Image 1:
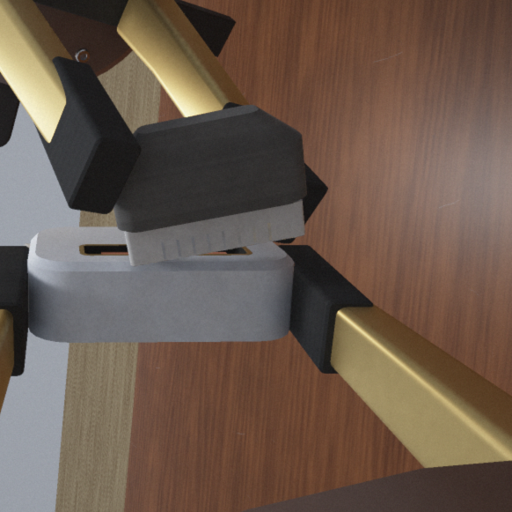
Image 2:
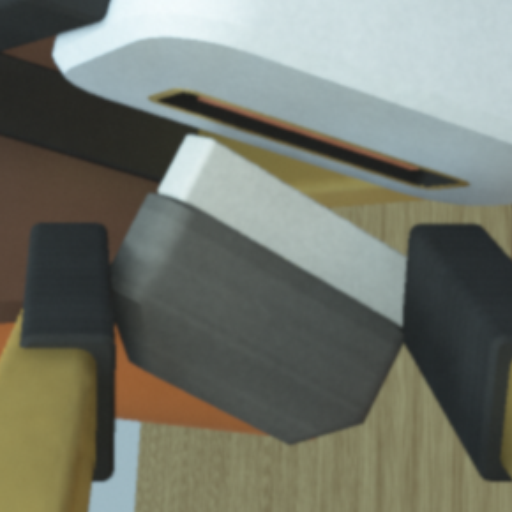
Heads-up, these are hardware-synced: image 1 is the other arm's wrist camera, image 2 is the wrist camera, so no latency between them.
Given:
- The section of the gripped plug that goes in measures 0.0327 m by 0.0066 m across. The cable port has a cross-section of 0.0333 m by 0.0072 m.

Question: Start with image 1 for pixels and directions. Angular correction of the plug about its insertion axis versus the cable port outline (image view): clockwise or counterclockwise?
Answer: counterclockwise
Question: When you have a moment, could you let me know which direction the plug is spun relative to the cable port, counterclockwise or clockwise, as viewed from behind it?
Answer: Clockwise
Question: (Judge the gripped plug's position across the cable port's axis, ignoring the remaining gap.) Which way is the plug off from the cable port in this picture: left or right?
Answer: right
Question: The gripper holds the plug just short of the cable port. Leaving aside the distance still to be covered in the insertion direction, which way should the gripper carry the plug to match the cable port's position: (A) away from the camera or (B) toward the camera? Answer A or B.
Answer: A
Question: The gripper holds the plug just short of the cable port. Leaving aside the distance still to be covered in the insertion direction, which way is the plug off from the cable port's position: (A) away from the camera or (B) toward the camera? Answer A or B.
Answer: B
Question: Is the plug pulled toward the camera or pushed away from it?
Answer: pulled
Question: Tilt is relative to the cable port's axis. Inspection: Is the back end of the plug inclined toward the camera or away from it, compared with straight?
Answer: The back end is inclined 12.0° toward the camera.
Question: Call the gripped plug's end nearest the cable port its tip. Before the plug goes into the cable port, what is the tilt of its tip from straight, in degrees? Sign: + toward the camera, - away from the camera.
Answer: -12.0°
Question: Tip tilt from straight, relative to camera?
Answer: 12.0° away from the camera.
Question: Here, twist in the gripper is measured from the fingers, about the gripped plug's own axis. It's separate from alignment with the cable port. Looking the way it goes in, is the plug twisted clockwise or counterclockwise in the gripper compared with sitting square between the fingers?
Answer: It's twisted clockwise in the gripper.
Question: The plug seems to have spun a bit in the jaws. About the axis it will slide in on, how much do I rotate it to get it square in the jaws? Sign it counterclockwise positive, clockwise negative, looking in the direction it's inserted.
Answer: 22.8°
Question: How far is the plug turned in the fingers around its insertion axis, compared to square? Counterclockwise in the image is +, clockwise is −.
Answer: -22.8°
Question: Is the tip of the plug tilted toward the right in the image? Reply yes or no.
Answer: yes
